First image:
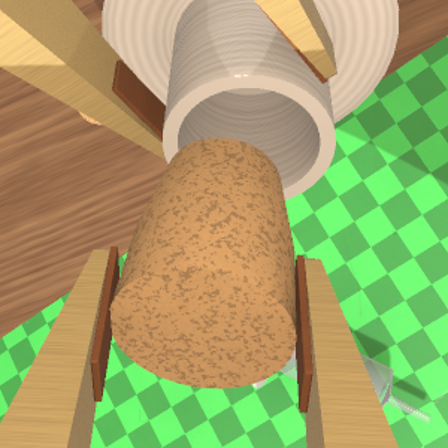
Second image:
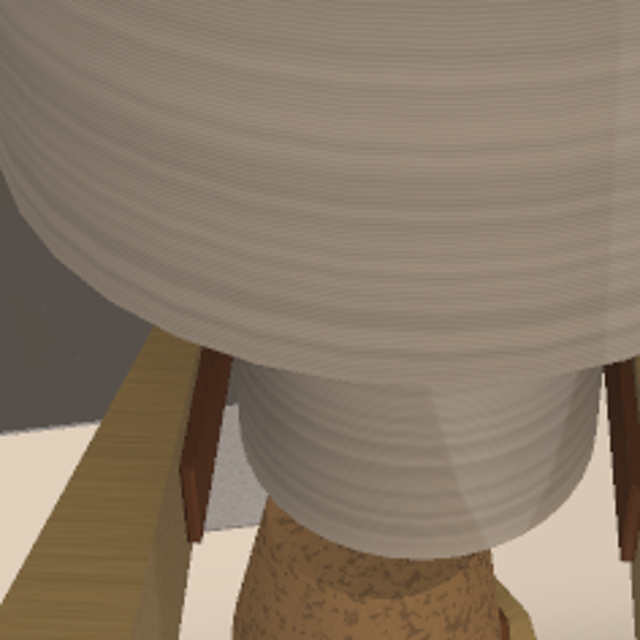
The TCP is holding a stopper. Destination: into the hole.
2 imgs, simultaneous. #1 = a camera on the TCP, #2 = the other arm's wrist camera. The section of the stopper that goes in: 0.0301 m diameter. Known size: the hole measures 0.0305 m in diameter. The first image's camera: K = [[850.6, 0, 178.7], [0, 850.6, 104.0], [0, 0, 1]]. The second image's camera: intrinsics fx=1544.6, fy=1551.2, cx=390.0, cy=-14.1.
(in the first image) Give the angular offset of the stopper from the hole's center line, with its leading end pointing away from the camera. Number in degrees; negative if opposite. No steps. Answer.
0.4
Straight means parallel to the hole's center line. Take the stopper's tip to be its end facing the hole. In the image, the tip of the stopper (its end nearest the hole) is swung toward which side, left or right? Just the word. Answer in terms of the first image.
right
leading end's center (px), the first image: (223, 181)
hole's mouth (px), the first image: (248, 144)
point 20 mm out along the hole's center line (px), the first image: (248, 211)
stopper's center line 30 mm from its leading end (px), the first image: (206, 297)
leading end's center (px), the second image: (377, 506)
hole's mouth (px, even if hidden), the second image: (417, 408)
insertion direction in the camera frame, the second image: [0.00, -0.85, -0.53]
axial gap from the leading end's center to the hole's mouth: 0.0118 m
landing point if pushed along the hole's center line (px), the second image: (376, 429)
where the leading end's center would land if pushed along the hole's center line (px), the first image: (224, 144)
